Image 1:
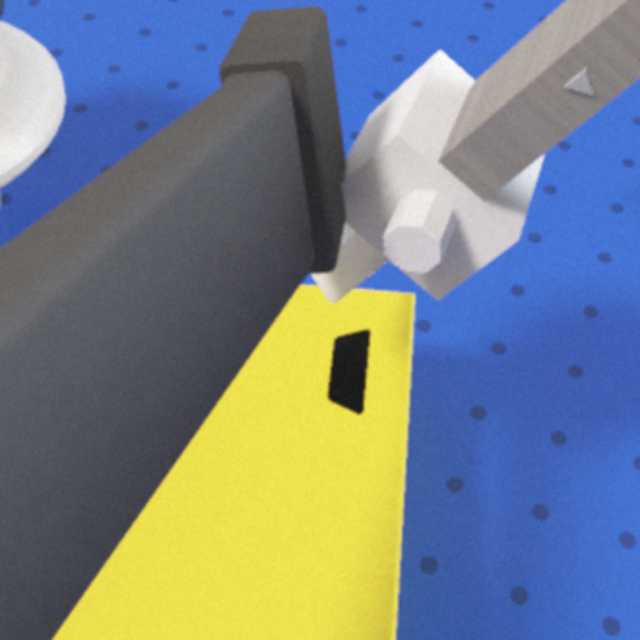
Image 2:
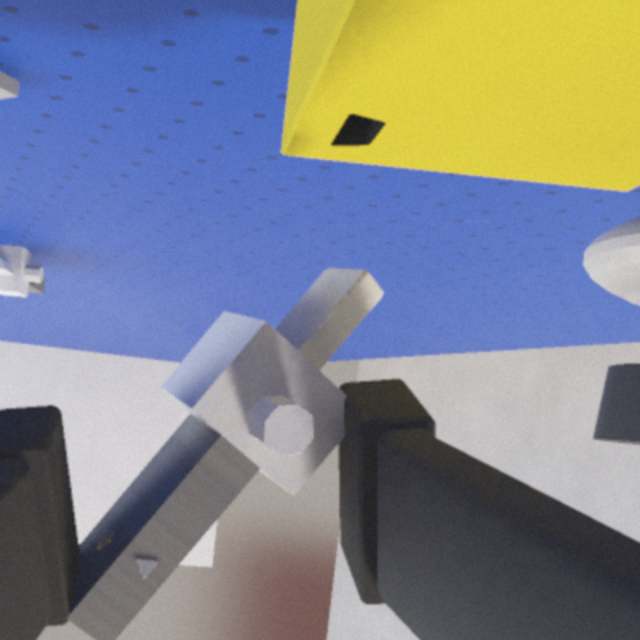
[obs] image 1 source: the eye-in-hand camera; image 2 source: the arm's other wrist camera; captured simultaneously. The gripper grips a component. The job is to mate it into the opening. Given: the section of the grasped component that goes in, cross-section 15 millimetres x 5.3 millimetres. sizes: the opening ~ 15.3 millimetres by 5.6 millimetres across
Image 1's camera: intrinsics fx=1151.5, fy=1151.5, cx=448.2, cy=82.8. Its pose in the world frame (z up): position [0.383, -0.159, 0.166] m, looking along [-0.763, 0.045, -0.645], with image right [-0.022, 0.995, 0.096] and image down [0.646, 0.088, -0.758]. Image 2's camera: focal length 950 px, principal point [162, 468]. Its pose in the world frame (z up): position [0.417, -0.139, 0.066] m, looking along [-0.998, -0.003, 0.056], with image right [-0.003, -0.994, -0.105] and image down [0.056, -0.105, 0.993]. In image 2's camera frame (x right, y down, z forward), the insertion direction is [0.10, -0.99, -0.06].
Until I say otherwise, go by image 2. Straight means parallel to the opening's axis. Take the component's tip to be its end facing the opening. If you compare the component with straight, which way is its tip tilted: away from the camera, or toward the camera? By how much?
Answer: Away from the camera, 7 degrees

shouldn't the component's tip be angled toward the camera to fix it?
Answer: yes

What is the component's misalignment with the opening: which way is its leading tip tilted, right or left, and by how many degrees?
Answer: Right, 33 degrees

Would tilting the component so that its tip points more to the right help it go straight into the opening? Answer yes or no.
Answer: no

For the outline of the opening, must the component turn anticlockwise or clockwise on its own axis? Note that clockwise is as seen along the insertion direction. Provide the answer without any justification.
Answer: Anticlockwise

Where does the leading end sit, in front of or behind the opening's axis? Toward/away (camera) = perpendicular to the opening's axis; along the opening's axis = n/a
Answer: Behind
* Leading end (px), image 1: [335, 259]
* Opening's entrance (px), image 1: [348, 369]
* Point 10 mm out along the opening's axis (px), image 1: [351, 326]
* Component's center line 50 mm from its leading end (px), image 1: [588, 46]
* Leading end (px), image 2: [357, 280]
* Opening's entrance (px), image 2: [358, 132]
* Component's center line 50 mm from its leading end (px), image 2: [136, 542]
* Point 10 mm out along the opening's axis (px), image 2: [350, 204]
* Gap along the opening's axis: 19.9 mm
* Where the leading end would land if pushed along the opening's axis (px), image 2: [373, 142]
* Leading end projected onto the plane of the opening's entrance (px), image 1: [331, 347]

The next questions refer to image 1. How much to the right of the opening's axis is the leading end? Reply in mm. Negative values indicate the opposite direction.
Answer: -2.8

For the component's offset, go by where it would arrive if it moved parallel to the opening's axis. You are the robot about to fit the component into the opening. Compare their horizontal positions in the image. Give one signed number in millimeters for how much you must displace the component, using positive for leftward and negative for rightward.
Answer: -2.8 mm
